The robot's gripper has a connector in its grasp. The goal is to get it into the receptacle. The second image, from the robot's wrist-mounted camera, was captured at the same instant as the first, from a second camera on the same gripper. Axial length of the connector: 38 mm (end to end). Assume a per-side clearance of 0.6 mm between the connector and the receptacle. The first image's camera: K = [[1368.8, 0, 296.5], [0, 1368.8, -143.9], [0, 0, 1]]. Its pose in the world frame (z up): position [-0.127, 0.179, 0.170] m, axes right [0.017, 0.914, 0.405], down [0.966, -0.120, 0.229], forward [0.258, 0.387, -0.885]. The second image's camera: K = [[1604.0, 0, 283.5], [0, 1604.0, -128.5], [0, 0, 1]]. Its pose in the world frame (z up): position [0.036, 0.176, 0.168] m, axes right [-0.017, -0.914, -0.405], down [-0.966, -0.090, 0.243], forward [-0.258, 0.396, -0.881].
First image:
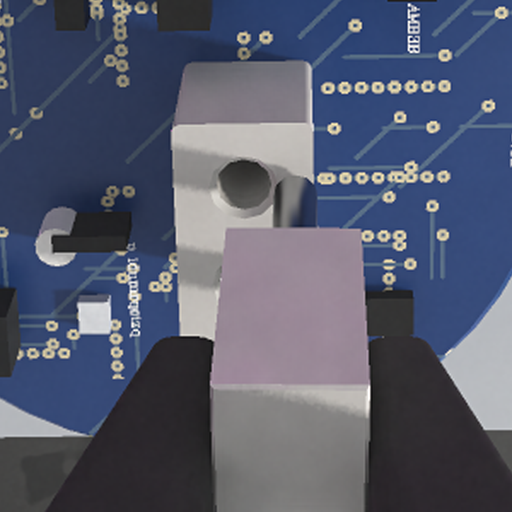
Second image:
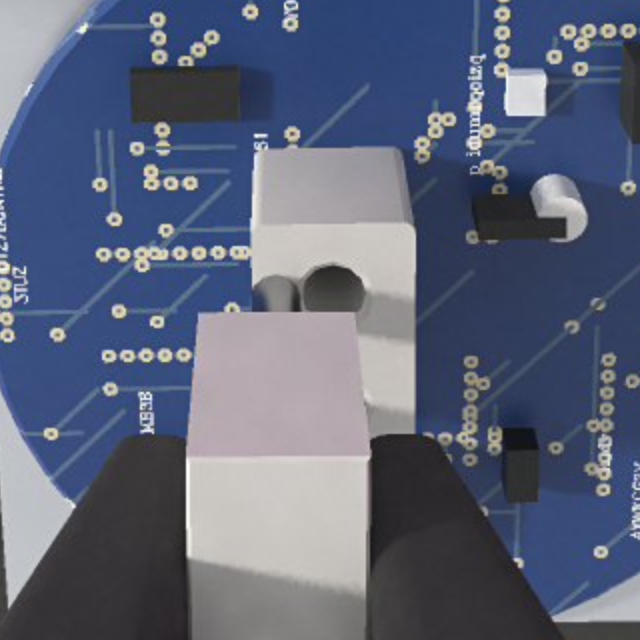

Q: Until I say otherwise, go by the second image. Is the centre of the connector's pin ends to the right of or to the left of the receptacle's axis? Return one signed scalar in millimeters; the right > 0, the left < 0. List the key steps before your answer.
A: Tip at (275, 357), receptacle at (334, 354)
Gap along the axis ≈ 0.7 mm
Pushed straight in, it lands at (275, 353)
Its miss has a component of 58.7 px to the left
Scale that way ≈ 10.52 px/mm
Offset = 58.7 / 10.52 = 5.6 mm
Answer: -5.6

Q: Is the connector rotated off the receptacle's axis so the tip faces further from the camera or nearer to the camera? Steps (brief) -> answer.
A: If it were straight, the connector would be seen about 32° from end-on
It's seen about 28° from end-on
Its back end leans 32 - 28 = 4° nearer to the camera, so its tip points further from the camera
Answer: Further

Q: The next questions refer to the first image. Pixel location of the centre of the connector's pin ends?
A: (295, 241)

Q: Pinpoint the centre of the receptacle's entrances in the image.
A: (245, 236)

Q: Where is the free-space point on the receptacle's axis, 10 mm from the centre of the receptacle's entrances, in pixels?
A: (241, 287)

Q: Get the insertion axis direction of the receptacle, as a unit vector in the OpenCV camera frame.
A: [0.00, -0.26, 0.97]

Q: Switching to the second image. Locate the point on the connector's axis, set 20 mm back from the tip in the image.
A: (277, 475)

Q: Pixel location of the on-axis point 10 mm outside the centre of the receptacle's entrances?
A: (337, 416)

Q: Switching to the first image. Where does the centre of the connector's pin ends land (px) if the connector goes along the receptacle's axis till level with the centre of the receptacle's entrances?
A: (295, 238)
